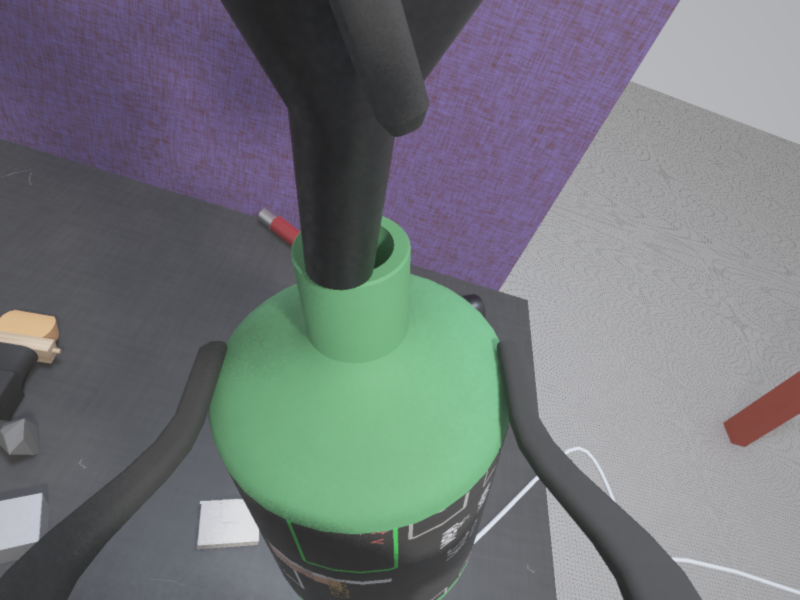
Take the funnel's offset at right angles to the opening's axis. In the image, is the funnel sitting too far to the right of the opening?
No
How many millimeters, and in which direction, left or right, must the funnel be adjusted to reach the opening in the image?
2 mm, right
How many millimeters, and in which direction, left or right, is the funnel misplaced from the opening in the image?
2 mm, left
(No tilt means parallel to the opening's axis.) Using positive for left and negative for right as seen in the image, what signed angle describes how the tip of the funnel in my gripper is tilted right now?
6°
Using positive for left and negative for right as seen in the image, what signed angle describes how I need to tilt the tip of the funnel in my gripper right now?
-6°
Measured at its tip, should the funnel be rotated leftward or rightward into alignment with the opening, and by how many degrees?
Rightward, 6°
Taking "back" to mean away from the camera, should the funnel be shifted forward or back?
back
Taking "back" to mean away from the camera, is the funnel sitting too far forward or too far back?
too far forward
